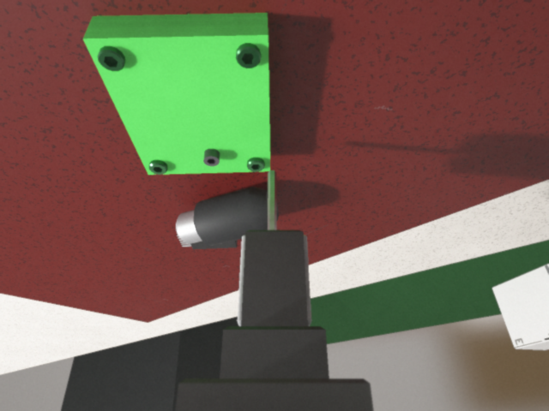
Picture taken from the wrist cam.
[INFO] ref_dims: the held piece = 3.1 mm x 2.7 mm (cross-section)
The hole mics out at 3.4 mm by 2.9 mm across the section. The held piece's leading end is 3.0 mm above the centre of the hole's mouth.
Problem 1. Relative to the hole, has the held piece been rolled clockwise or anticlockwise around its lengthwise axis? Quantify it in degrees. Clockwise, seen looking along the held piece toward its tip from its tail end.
Unclear from this view: probably between 12° clockwise and 31° anticlockwise. A closer look or another angle would help.

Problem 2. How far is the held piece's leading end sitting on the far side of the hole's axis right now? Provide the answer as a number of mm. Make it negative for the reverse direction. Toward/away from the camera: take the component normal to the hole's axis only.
1.5

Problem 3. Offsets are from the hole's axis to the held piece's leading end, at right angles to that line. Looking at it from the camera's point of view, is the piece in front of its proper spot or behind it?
behind

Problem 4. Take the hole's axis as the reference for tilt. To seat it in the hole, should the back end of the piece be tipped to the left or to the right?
right

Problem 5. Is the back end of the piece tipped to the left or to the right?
left
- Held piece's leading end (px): [272, 172]
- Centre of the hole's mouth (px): [211, 161]
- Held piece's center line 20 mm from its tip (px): [272, 219]
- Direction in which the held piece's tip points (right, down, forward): [0.00, -0.84, 0.54]
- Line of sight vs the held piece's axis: 52°
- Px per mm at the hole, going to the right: 2.8
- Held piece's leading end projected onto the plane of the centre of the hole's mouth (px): [272, 165]
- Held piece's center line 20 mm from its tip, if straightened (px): [274, 218]
